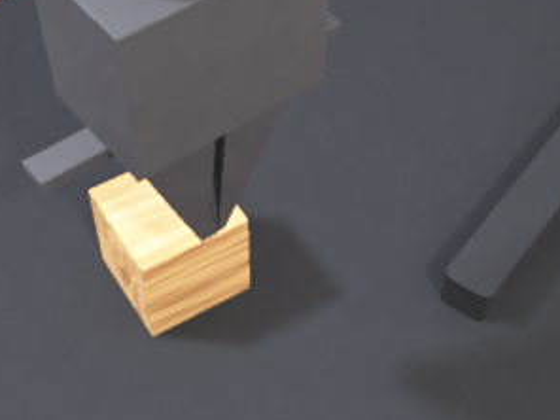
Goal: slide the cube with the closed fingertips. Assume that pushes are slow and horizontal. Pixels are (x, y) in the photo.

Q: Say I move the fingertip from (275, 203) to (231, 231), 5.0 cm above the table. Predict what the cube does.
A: It slides, and turns clockwise by about 15° (seen from above).
